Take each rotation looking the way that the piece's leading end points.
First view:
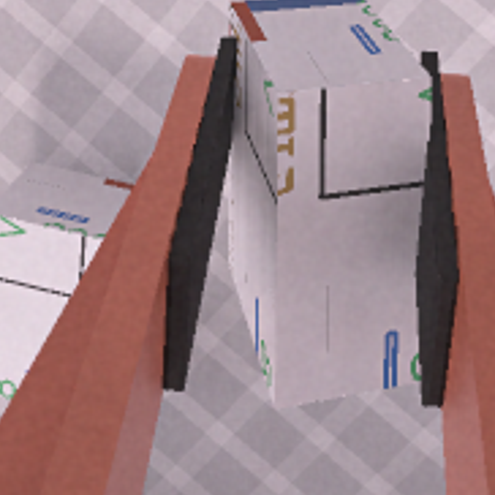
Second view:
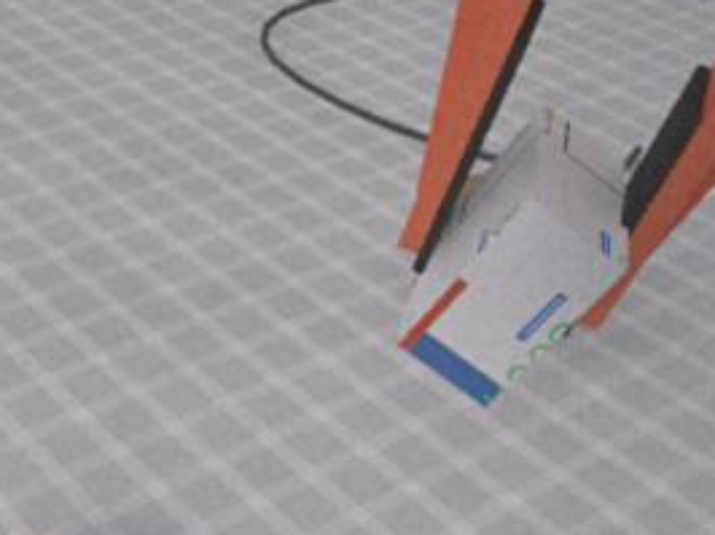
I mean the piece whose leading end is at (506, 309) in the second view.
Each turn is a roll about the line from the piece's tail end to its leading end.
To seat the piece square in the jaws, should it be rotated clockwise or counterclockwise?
clockwise

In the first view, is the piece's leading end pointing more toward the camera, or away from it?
away
